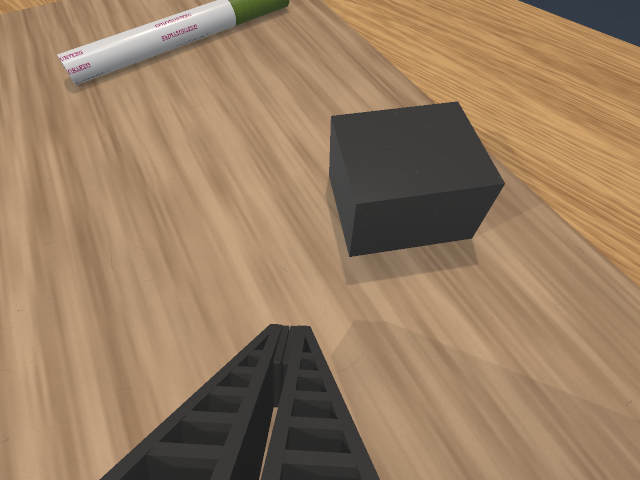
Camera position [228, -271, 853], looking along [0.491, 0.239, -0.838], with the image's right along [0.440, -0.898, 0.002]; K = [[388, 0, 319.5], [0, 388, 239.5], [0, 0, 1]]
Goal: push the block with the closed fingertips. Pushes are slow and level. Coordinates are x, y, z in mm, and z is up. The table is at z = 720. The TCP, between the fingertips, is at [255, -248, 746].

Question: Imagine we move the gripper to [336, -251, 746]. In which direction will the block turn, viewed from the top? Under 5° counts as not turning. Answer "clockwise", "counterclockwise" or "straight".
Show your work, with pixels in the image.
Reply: The push goes from [289, 345] to [396, 160].
In the image, it goes mostly up.
The center of mass is at [403, 179]. Projected to the push's height, it's at [408, 162].
The push's line passes left of the center of mass.
Pushing up, left of the center of mass, turns it clockwise.
Answer: clockwise

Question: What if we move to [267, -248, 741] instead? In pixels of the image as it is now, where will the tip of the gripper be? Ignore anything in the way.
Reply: [309, 316]

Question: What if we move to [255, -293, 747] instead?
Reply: [448, 422]

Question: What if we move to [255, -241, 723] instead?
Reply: [274, 357]
